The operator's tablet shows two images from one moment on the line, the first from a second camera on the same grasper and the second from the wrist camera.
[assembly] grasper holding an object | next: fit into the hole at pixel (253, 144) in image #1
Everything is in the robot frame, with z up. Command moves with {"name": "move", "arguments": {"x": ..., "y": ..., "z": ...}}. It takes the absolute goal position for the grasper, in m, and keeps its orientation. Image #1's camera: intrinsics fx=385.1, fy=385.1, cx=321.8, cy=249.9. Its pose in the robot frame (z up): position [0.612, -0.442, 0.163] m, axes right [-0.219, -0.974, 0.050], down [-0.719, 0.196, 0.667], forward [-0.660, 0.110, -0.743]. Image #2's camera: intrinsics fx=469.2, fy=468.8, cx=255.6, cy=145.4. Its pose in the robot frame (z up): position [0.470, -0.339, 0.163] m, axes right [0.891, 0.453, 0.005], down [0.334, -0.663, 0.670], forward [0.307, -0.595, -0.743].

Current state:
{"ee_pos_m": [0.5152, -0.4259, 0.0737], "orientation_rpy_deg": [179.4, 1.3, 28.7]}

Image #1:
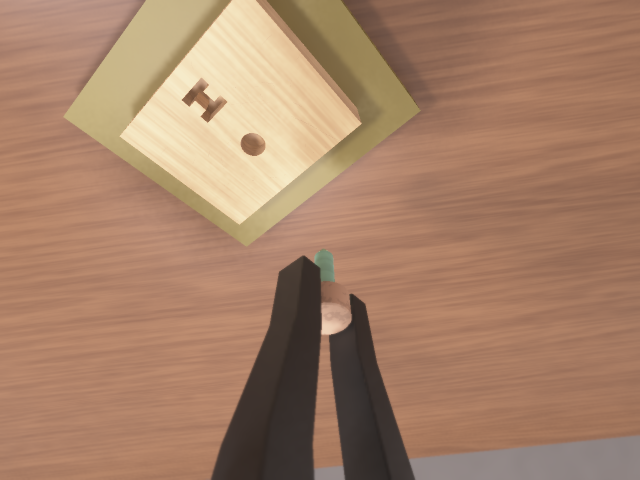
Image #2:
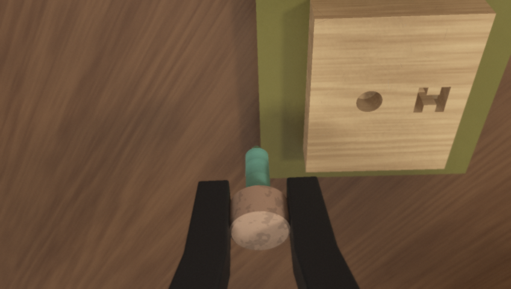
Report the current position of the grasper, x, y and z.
[0.5152, -0.4259, 0.0737]
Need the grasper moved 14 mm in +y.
{"name": "move", "arguments": {"x": 0.5152, "y": -0.4119, "z": 0.0737}}
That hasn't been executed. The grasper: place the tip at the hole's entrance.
{"name": "move", "arguments": {"x": 0.5514, "y": -0.4085, "z": 0.0488}}
